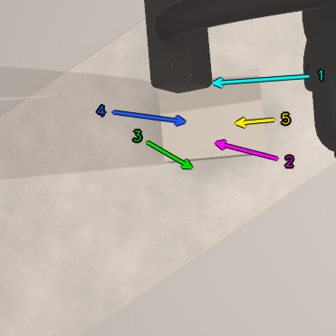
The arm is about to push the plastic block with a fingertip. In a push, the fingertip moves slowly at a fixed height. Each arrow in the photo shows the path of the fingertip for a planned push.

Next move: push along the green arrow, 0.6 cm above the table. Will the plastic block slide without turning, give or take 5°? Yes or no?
No
